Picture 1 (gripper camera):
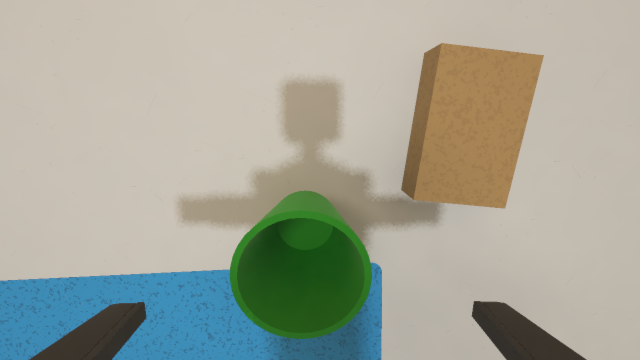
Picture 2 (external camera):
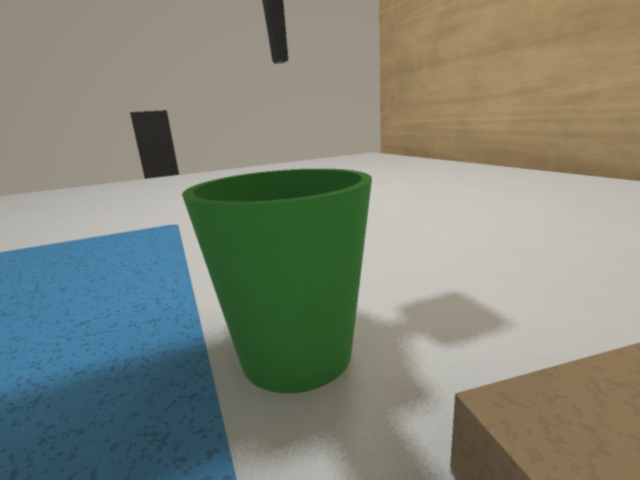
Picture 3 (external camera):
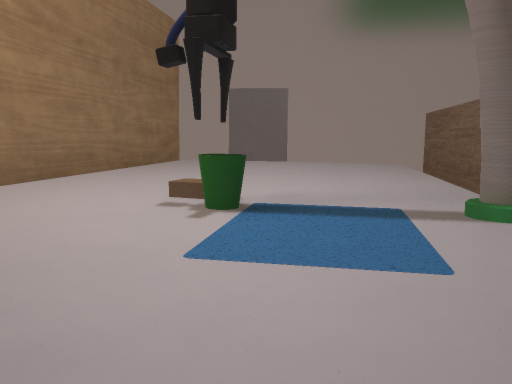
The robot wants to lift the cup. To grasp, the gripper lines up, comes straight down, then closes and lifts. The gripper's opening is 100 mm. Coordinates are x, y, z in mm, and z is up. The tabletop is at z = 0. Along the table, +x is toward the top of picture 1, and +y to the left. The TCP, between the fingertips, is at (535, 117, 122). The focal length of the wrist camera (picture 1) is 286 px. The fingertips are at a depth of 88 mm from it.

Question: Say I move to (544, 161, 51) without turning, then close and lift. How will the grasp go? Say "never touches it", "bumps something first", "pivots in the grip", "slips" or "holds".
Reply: bumps something first

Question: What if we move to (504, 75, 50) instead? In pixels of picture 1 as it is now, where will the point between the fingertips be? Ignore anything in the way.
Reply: (384, 271)

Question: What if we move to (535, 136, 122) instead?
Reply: (248, 308)
